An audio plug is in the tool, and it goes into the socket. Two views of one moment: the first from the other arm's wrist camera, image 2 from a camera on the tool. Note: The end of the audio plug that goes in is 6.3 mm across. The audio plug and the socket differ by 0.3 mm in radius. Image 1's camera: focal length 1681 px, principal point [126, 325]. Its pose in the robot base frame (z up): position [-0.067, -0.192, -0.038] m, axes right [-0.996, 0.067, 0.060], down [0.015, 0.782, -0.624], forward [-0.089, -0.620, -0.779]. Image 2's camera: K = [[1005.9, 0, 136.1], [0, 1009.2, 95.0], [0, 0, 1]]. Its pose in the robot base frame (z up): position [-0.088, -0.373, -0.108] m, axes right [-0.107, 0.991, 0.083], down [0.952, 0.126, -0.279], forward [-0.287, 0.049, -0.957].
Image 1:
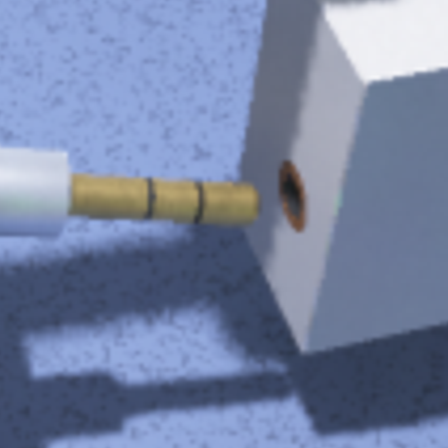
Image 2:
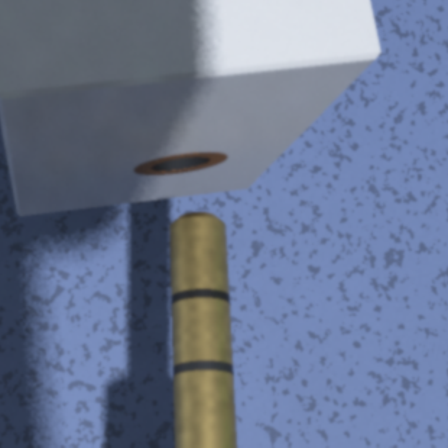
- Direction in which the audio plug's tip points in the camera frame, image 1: [0.95, 0.03, 0.30]
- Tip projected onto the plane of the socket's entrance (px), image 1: [295, 197]
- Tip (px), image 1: [254, 205]
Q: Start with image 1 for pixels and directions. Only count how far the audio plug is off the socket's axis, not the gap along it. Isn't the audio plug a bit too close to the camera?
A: Yes
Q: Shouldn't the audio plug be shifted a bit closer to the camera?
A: No
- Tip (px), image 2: [197, 218]
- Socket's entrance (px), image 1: [292, 196]
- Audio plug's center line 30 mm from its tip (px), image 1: [58, 194]
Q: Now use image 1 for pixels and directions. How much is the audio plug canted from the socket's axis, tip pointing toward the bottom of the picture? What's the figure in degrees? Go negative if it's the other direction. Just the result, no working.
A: 13
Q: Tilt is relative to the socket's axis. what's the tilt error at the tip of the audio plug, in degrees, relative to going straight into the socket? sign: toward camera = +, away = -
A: -3°
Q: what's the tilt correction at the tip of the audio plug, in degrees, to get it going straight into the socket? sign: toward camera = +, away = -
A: +3°
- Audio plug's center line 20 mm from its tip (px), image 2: [204, 401]
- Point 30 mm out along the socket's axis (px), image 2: [221, 437]
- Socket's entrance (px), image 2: [180, 163]
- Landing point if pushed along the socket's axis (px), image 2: [188, 161]
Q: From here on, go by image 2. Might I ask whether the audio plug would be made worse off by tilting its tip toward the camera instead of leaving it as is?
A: No
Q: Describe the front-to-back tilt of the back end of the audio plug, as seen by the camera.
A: Leaning toward the camera
